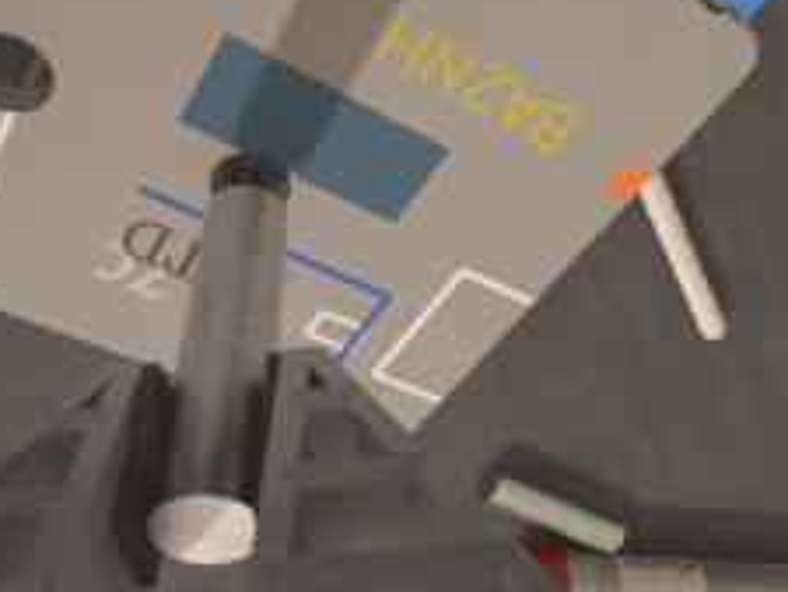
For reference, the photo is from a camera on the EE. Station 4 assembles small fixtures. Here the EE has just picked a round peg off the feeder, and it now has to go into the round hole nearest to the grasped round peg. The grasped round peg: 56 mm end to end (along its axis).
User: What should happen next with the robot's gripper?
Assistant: It's lined up and straight, so guide it straight in.
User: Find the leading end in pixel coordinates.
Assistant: (246, 219)
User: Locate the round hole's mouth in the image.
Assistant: (250, 185)
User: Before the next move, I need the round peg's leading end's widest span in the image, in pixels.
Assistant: 84 px
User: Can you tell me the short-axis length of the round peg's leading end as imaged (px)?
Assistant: 65 px
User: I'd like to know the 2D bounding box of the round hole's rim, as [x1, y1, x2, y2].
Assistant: [209, 151, 291, 217]
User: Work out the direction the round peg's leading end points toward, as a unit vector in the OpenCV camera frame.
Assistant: [-0.06, -0.66, 0.75]
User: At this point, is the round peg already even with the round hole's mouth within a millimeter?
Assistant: No
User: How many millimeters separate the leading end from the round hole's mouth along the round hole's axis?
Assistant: 8.7 mm
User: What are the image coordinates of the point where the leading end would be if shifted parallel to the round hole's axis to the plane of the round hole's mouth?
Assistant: (250, 186)
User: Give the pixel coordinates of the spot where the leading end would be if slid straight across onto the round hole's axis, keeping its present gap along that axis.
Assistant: (246, 218)
